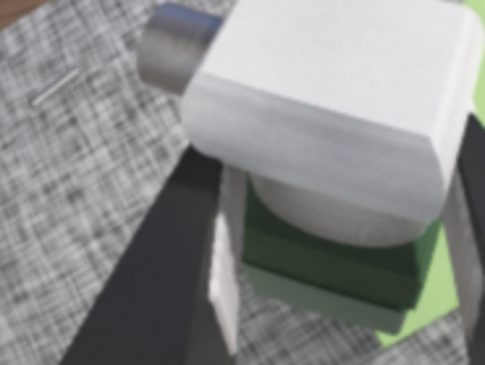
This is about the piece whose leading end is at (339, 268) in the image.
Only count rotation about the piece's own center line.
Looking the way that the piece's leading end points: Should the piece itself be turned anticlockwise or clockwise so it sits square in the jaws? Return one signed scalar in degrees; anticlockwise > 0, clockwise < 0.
21

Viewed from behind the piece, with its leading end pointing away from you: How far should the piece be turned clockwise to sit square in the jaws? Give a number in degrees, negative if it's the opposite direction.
-21

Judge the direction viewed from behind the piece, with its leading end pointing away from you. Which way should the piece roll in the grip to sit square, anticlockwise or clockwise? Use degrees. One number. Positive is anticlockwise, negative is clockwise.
21

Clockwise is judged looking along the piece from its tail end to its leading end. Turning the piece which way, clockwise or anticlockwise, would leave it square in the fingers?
anticlockwise
